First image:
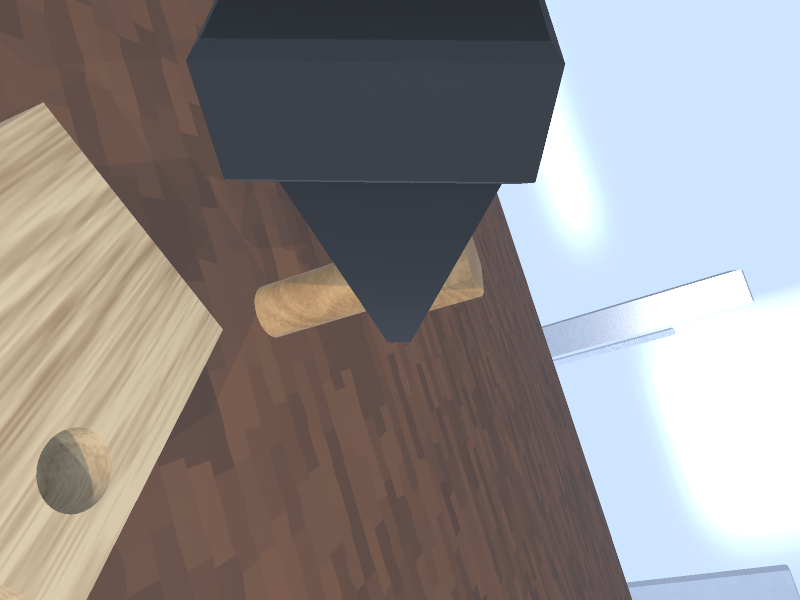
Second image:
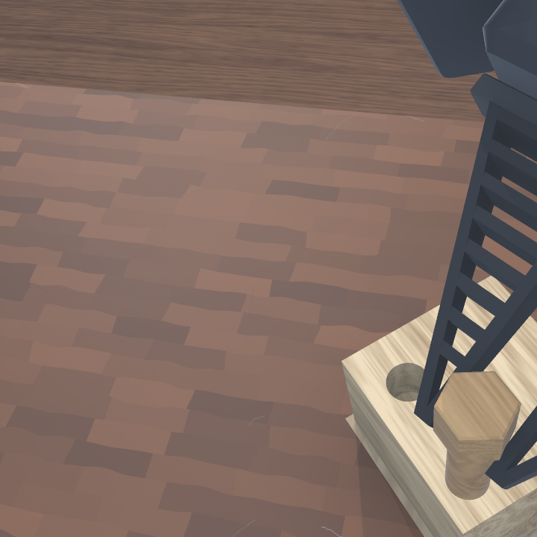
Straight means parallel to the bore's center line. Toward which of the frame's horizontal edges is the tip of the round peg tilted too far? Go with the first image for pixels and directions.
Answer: Toward the bottom edge
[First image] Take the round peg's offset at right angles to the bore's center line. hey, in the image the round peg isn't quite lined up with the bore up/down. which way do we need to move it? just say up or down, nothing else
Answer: down
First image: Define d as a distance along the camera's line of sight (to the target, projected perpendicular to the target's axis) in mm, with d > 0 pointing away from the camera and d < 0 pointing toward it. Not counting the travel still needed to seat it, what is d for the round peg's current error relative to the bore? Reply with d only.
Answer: 34
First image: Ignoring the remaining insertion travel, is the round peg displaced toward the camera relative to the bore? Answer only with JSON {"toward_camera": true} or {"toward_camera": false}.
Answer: {"toward_camera": false}
